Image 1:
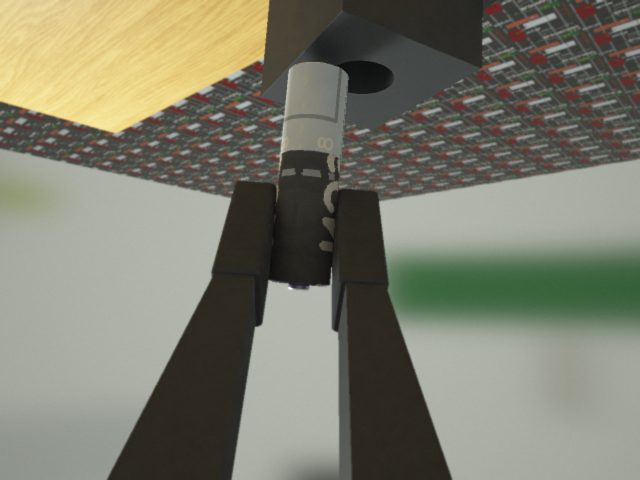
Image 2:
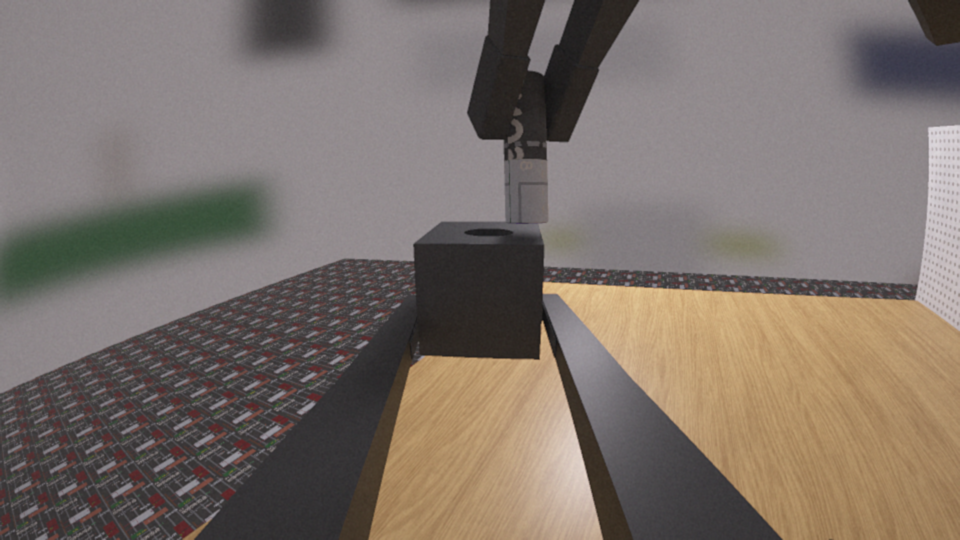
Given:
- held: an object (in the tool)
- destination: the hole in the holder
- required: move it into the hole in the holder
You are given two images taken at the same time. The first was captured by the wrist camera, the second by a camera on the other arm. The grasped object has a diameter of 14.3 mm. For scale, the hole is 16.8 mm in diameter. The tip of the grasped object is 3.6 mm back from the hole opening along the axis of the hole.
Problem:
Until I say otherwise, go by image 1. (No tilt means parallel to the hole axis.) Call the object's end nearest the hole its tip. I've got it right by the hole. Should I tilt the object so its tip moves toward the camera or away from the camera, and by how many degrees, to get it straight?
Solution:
Tip away from the camera, 5.8°

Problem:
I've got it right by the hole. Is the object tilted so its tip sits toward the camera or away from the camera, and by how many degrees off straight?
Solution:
Tip toward the camera, 5.8°

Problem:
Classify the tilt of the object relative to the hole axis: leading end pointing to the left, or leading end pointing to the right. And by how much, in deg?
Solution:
Right, 1.4°

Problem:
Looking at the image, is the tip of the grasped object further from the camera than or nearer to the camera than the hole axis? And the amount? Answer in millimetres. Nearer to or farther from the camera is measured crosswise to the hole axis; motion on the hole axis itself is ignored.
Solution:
Nearer, 7.5 mm

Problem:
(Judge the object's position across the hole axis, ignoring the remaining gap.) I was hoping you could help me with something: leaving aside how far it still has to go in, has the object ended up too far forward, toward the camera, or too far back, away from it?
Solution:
forward
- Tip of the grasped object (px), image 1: (318, 74)
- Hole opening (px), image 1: (361, 78)
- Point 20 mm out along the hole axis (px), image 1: (356, 153)
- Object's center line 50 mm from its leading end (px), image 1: (299, 283)
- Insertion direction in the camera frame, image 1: [0.07, -0.98, 0.17]
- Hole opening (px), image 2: (488, 232)
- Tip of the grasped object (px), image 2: (526, 222)
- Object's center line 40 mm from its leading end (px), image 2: (523, 103)
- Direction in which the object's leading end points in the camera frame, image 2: [0.02, 0.99, 0.16]
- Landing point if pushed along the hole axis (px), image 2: (526, 233)
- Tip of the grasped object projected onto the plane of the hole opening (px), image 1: (319, 60)

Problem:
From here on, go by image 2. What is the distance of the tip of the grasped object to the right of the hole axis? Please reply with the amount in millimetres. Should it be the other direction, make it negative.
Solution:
12.7
